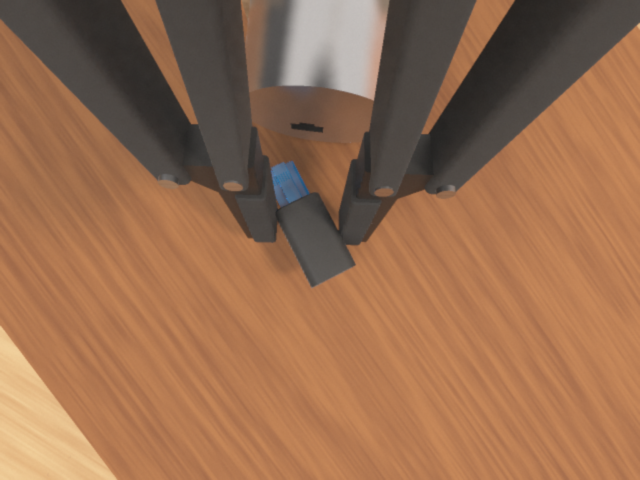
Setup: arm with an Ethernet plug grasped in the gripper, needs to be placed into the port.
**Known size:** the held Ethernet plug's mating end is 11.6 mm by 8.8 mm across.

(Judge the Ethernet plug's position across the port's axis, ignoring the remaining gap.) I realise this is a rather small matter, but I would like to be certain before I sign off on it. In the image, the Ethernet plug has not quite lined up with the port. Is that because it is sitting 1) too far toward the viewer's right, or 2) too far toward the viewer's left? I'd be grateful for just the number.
2

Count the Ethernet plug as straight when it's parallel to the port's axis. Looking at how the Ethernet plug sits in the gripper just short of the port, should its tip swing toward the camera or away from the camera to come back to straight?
Its tip should swing 13.9° toward the camera.

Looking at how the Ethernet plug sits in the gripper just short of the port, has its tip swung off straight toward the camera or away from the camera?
Its tip has swung 13.9° away from the camera.

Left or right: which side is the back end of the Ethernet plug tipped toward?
Right

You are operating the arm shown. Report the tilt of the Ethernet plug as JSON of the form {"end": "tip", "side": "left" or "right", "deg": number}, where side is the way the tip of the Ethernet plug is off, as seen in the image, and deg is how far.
{"end": "tip", "side": "left", "deg": 32.2}

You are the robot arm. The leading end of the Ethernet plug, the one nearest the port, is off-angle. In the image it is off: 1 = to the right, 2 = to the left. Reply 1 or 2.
2
